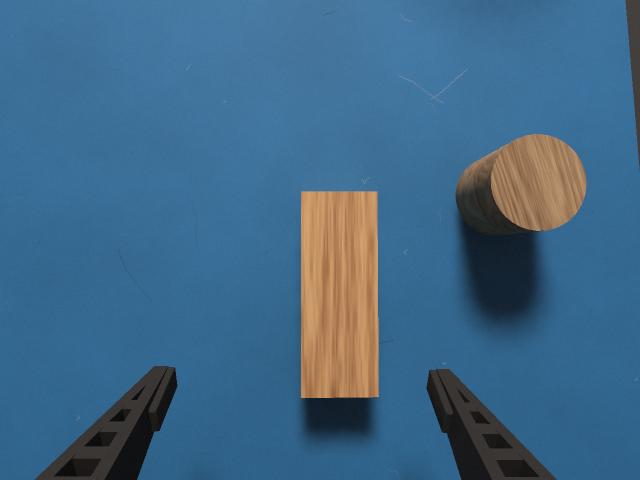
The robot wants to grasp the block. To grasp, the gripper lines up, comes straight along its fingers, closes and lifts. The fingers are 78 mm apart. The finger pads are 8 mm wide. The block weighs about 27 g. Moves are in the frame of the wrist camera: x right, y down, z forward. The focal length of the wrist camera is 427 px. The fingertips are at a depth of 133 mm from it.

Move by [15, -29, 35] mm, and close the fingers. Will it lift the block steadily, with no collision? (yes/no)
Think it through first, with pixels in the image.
Open fingertips: [245, 272] and [442, 275]
Their height above the table: 13 mm
Way in: clear.
The fingers overlap it by 9 mm from their tips.
Width at the pads: 28 mm
Once gripped, the pads press on it head-on.
Weight: about 27 g
Center of mass: [337, 291]
The pads can hold that.
Answer: yes
